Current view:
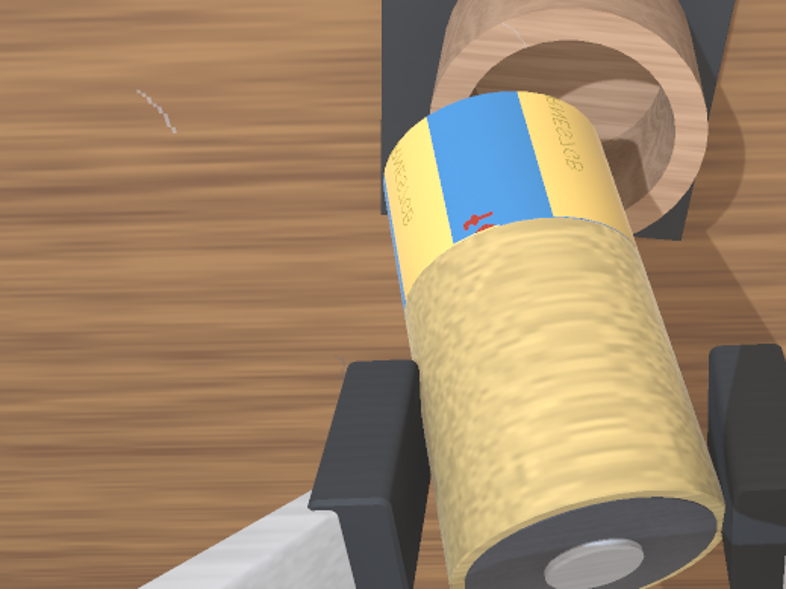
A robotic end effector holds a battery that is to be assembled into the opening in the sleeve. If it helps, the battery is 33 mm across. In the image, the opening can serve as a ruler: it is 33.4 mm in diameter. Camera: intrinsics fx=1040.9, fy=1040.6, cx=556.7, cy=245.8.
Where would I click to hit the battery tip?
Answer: (493, 171)
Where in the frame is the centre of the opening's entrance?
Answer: (568, 137)
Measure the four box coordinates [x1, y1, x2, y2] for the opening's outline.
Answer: [461, 40, 675, 223]
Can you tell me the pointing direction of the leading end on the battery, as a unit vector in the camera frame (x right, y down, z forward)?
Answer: [-0.22, -0.77, 0.60]
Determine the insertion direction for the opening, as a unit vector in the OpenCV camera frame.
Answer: [0.01, -0.61, 0.79]
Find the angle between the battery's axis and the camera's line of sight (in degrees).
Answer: 48°
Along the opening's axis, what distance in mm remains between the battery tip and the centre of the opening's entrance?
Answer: 9 mm
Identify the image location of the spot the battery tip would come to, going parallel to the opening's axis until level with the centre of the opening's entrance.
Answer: (496, 140)
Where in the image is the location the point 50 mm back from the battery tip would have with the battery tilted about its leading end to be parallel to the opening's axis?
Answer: (469, 420)
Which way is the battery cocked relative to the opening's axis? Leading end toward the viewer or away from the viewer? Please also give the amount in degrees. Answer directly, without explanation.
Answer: Toward, 14°
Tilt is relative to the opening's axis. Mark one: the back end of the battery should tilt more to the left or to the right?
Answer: left
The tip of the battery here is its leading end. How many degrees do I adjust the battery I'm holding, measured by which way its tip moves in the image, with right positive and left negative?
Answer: 14°
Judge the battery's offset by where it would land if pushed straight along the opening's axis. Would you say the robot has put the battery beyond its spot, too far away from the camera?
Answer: Yes
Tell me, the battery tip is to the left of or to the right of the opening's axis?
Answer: Left
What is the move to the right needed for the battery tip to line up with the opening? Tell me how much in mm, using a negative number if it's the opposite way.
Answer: 11
